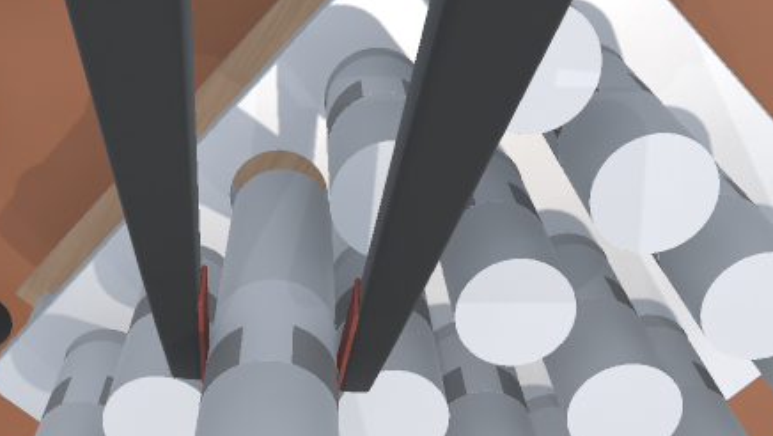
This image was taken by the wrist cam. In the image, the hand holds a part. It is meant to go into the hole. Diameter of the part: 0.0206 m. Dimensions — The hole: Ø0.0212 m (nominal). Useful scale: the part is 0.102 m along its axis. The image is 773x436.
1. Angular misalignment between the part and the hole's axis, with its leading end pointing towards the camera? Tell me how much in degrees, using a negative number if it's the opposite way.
1
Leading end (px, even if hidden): (282, 213)
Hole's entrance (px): (279, 197)
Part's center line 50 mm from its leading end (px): (274, 332)
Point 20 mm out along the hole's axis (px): (276, 234)
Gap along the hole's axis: 0.009 m
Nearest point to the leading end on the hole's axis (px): (277, 213)
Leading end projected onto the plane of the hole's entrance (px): (283, 197)
